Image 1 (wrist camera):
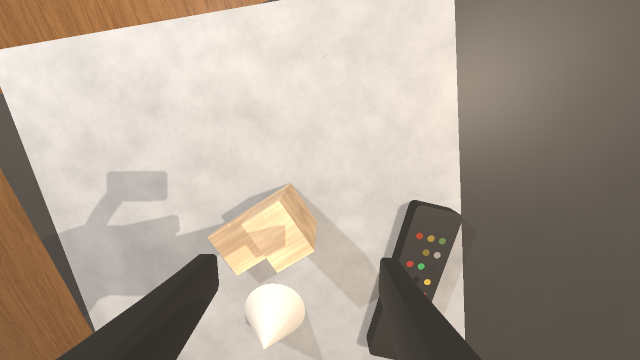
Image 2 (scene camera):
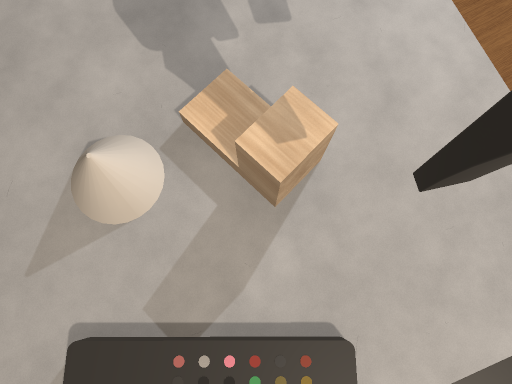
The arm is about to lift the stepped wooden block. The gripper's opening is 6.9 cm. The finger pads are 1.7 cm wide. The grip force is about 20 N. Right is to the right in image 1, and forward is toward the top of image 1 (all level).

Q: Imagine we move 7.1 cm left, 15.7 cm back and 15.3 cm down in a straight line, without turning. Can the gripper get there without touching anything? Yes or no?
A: No
